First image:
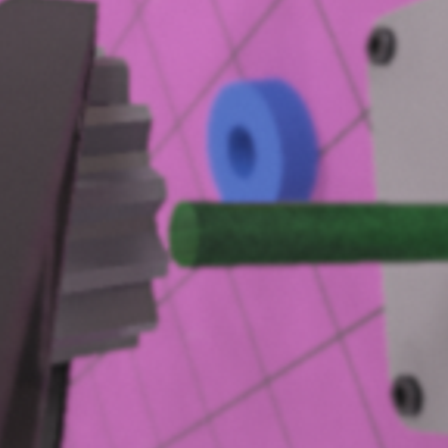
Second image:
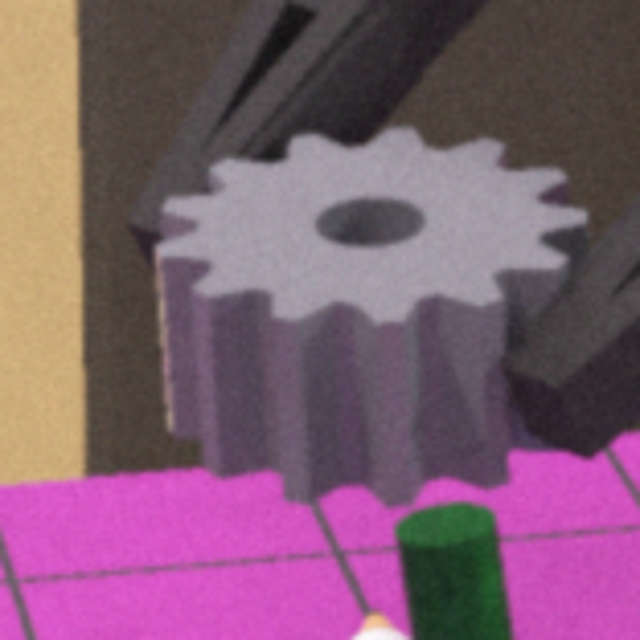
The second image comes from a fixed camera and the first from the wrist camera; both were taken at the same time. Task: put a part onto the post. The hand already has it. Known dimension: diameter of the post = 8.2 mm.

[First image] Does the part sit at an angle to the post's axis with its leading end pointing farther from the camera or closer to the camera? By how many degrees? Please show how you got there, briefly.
Leading end at (113, 196)
10 mm back along its center line: (25, 207)
If it were straight, that would be at (27, 195)
The difference has a component of 2.9 px farther from the camera
At about 3.11 px/mm, that's 2.9 / 3.11 = 0.9 mm
Its tail end leans asin(0.9 / 10) = 5° that way, so its leading end points closer to the camera
Final answer: 5 degrees closer
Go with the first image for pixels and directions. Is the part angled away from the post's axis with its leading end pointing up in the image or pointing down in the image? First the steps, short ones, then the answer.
Leading end at (113, 196)
10 mm back along its center line: (25, 207)
If it were straight, that would be at (27, 195)
The difference has a component of 11.2 px down in the image
At about 9.38 px/mm, that's 11.2 / 9.38 = 1.2 mm
Its tail end leans asin(1.2 / 10) = 7° that way, so its leading end points up in the image
Final answer: up
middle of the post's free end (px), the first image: (182, 234)
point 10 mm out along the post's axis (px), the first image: (103, 235)
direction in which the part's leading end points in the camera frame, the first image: [0.91, -0.09, 0.39]
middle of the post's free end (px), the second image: (445, 523)
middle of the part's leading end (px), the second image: (379, 402)
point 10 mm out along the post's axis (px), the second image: (427, 407)
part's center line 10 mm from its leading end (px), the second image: (374, 290)
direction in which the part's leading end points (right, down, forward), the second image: [0.06, 0.91, 0.41]
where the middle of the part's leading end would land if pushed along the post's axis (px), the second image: (397, 514)
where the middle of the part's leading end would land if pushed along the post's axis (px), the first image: (191, 197)
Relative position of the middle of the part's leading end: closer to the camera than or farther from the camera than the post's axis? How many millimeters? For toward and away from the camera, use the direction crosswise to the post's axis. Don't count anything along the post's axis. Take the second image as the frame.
3.2 mm farther
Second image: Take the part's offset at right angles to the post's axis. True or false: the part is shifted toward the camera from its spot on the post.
False
